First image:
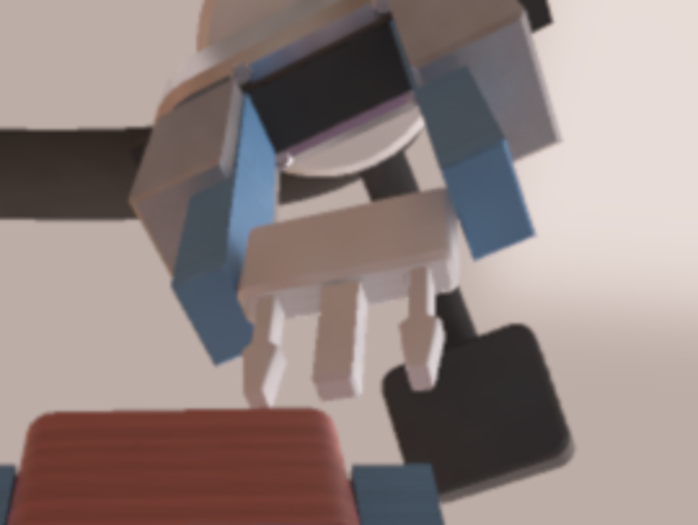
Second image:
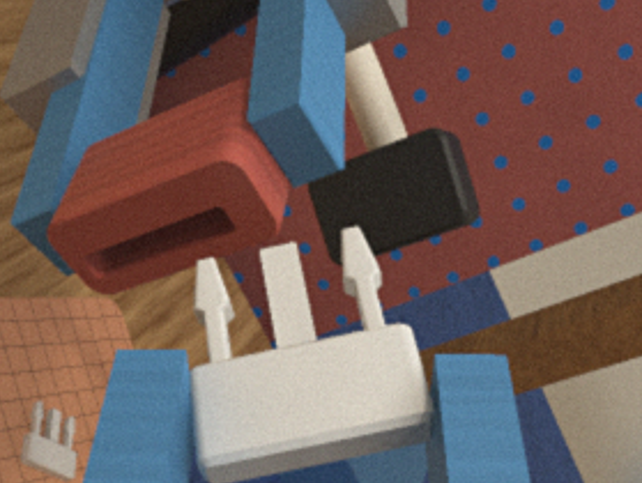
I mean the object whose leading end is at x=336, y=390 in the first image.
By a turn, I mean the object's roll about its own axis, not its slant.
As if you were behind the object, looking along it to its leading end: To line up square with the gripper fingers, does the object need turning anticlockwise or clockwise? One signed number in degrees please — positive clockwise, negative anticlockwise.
7
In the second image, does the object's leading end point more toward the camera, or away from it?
away
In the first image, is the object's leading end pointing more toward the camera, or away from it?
toward
